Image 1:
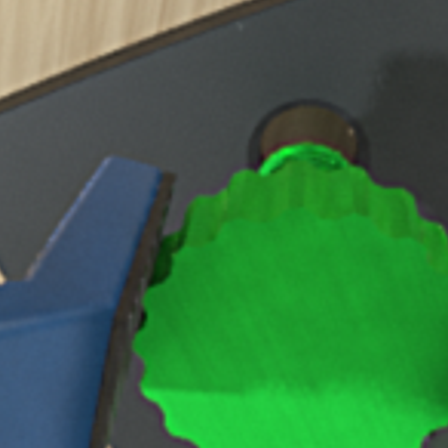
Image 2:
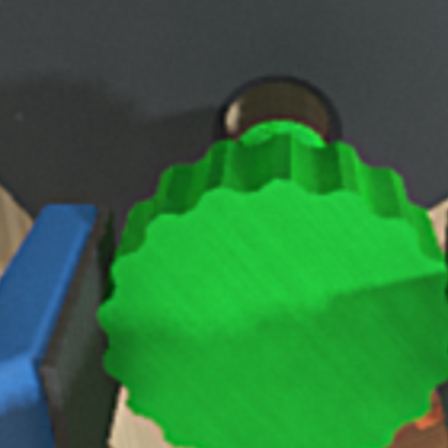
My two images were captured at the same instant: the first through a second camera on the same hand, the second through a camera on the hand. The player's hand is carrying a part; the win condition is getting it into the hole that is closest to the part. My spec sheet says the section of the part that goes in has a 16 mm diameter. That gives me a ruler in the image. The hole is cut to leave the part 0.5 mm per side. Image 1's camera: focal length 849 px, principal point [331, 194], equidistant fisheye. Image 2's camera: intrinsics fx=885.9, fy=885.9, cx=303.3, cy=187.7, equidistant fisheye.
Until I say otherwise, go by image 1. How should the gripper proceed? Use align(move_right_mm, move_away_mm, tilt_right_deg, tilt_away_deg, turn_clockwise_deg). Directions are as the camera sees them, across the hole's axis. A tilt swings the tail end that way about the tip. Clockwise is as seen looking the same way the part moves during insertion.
align(0.4, 0.1, 0, 0, 0)
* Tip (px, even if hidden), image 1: [306, 188]
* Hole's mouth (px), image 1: [308, 157]
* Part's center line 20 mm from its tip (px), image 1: [305, 253]
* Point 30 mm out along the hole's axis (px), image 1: [309, 247]
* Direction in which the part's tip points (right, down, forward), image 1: [-0.02, -0.44, 0.90]
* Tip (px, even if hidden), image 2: [279, 167]
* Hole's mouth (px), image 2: [277, 136]
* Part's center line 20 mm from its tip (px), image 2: [279, 233]
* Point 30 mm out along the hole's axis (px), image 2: [276, 226]
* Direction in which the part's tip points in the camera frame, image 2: [-0.02, -0.44, 0.90]
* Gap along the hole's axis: 12 mm
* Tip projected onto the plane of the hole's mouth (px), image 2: [280, 136]
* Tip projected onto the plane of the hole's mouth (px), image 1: [306, 157]

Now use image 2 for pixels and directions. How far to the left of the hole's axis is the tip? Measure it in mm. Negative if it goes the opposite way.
0
